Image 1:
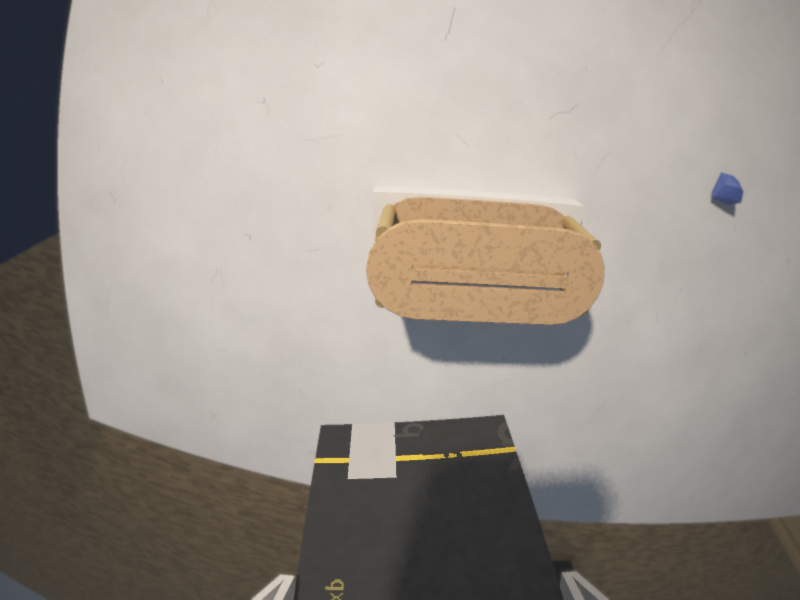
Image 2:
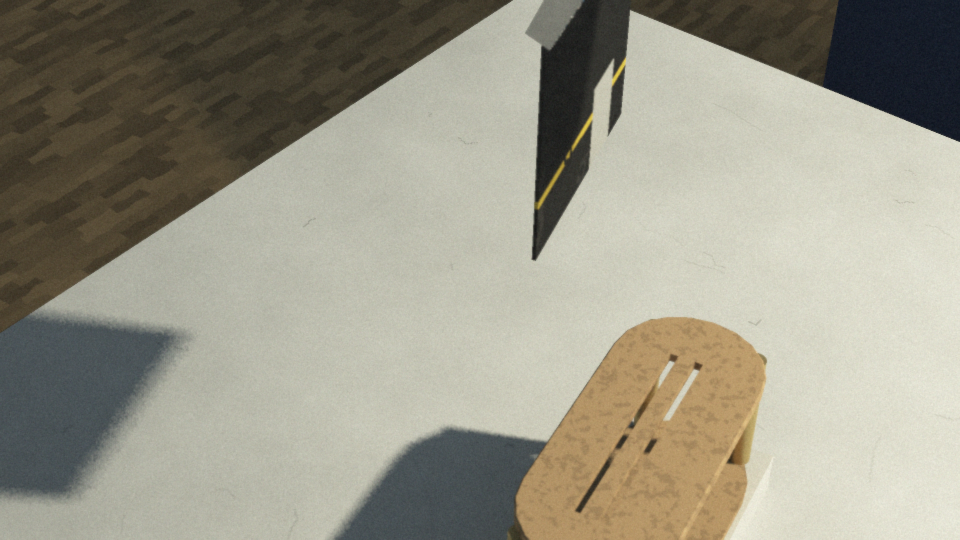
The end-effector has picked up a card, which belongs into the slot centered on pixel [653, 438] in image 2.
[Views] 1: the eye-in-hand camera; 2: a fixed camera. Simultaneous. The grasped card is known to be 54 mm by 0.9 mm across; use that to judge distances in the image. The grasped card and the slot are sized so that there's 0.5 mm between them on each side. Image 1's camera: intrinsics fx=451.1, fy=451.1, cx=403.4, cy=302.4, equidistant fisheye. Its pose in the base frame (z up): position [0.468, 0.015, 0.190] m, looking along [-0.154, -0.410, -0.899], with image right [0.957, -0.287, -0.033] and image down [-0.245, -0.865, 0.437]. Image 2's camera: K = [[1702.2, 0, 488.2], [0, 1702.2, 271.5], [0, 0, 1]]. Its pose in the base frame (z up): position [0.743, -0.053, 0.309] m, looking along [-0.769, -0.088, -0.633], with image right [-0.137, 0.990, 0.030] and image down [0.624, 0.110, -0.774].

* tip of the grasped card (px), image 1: [412, 422]
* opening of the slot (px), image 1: [492, 270]
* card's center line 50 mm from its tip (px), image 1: [425, 569]
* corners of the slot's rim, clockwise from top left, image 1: [412, 264], [568, 272], [567, 277], [412, 269]
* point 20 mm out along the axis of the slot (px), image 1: [502, 295]
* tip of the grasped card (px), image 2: [578, 183]
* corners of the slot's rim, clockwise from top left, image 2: [694, 362], [702, 365], [607, 522], [598, 518]
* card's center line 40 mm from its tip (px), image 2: [588, 33]
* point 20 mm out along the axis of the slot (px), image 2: [661, 370]
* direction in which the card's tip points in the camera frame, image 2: [-0.02, 0.73, 0.69]
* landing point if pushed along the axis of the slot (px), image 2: [567, 325]
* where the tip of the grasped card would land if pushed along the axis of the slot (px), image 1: [414, 348]
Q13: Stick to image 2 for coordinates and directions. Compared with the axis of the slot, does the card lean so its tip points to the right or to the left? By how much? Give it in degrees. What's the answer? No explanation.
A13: 0 deg
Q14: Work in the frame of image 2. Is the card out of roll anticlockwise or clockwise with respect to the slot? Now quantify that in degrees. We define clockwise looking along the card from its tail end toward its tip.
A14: anticlockwise, 4 deg
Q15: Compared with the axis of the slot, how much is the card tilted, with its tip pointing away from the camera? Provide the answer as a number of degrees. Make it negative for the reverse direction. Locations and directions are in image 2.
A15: 4
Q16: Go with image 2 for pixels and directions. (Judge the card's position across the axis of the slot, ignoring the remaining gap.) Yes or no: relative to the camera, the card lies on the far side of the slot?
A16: Yes
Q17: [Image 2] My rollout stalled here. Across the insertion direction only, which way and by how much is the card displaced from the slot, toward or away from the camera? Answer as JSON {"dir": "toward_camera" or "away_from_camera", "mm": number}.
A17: {"dir": "away_from_camera", "mm": 34.3}
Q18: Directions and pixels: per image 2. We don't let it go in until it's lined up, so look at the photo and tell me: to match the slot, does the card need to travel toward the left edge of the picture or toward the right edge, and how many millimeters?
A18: Toward the right edge, 21.7 mm
